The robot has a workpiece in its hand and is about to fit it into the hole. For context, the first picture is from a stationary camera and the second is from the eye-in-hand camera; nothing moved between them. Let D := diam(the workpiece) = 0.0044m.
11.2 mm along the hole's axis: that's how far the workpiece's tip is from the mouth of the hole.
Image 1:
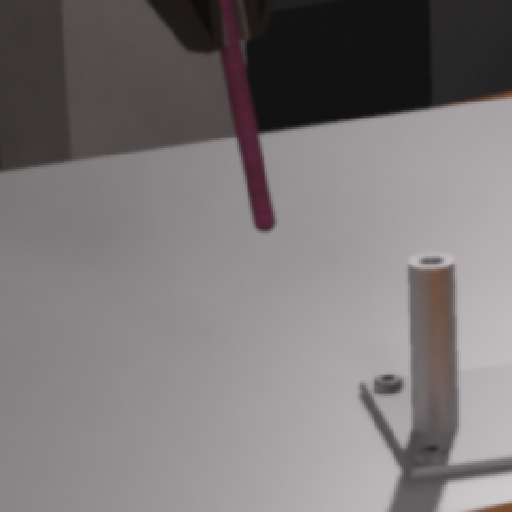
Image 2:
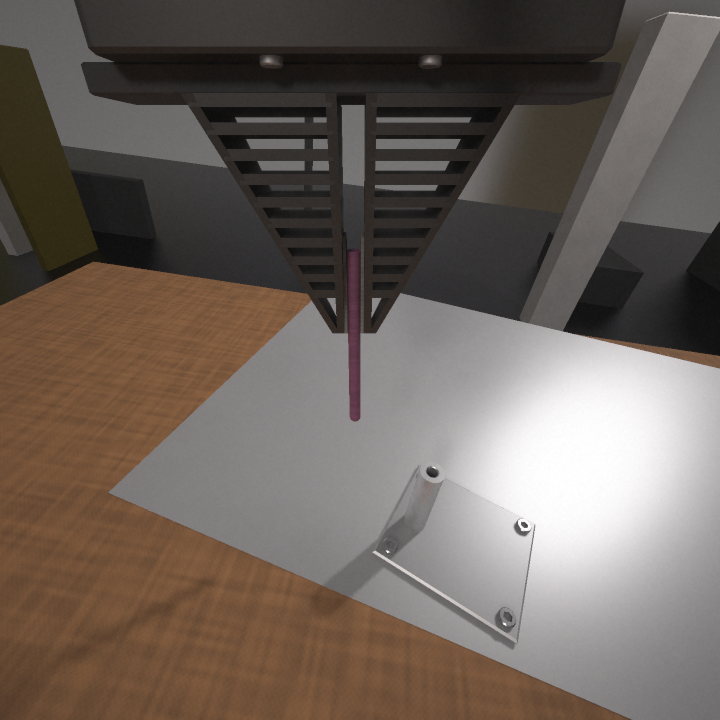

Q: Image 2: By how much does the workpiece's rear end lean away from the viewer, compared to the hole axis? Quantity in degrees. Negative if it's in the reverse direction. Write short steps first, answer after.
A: Tip at [355, 420]
50 mm back along its center line: [354, 303]
If it were straight, that would be at [369, 311]
The difference has a component of 5.8 px away from the viewer
At about 1.54 px/mm, that's 5.8 / 1.54 = 3.8 mm
Its rear end leans asin(3.8 / 50) = 4° that way, so its tip points toward the viewer
Final answer: 4

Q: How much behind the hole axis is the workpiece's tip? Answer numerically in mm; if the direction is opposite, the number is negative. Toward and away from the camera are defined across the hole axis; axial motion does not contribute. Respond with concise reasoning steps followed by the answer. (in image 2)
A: Image 2: tip at [355, 420], hole at [432, 471]
Image 1: tip at [266, 231], hole at [431, 260]
Let g be the gap along the axis, d the offset away from image 2's camera, and s the offset to the right in image 2
s ≈ -34.6 mm
In image 2 it looks 6.4 mm out along the axis: 0.63 g + 0.76 d + 0.14 s = 6.4
In image 1 it looks 7.1 mm out along the axis: 0.95 g + 0.29 d + 0.15 s = 7.1
Solving: g = 11.3 mm, d = 5.4 mm
Final answer: 5.4

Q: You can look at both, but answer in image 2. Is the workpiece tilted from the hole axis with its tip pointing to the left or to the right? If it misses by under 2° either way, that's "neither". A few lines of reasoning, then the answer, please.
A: Tip at [355, 420]
50 mm back along its center line: [354, 303]
If it were straight, that would be at [369, 311]
The difference has a component of 18.5 px to the left
At about 3.02 px/mm, that's 18.5 / 3.02 = 6.1 mm
Its rear end leans asin(6.1 / 50) = 7° that way, so its tip points to the right
Final answer: right
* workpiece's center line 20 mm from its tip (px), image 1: [248, 139]
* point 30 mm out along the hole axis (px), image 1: [427, 124]
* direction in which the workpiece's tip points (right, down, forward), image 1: [0.14, 0.95, 0.27]
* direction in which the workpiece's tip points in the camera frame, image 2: [0.00, 0.86, 0.51]
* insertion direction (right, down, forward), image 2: [-0.10, 0.80, 0.59]
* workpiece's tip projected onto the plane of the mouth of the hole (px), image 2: [352, 438]
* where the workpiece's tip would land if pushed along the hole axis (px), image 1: [269, 283]
